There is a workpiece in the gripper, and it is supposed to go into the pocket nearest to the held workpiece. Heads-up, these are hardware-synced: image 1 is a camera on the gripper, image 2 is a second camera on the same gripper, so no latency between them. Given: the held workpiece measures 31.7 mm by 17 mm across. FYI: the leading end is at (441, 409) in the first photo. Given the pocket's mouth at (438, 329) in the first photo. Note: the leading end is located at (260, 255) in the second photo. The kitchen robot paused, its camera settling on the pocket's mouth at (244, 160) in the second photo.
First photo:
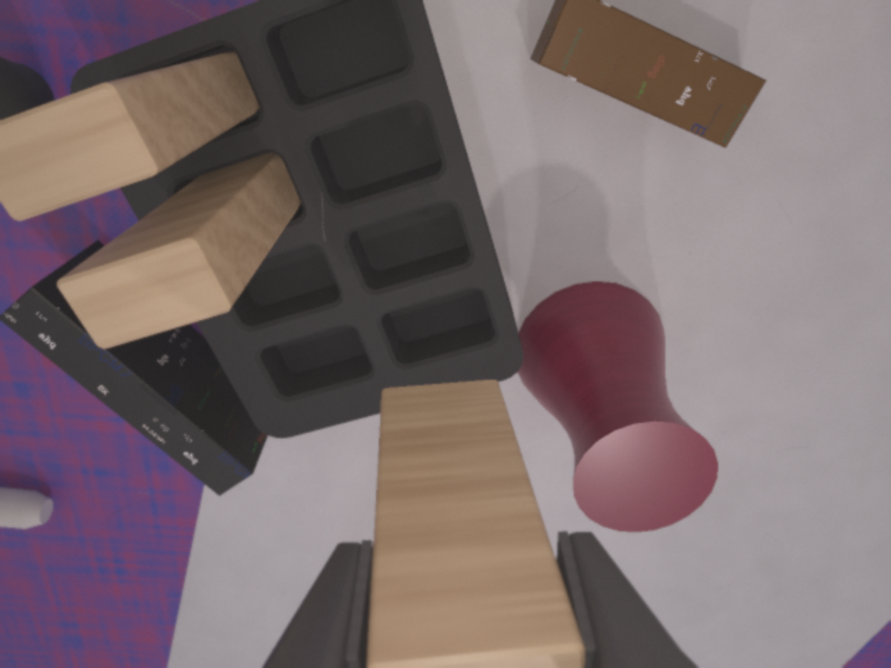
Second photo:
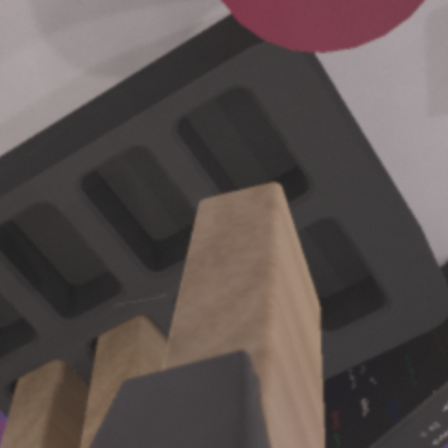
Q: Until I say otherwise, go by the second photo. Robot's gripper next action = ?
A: Tilt the workpiece's tail end 6.0° right and 2.6° away from the camera, pivoting on its leading end. Twist it 14.5° counterclockwise, as seen from its tail end. Then guide it straight in.
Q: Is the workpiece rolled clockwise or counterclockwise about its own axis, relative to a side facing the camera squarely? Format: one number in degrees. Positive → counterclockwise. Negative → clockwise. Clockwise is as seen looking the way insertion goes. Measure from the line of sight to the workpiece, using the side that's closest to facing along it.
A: 20.2
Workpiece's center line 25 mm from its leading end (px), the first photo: (448, 462)
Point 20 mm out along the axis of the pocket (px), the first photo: (438, 359)
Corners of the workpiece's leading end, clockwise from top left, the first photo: (384, 389), (495, 380), (496, 429), (389, 438)
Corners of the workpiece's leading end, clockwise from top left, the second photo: (202, 201), (276, 183), (316, 305), (246, 320)
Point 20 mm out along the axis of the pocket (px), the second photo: (248, 199)
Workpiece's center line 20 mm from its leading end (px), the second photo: (256, 313)
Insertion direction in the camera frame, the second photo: [-0.01, -0.48, 0.88]
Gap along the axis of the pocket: 44 mm
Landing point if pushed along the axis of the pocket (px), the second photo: (249, 155)
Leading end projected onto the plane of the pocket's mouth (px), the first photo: (441, 333)
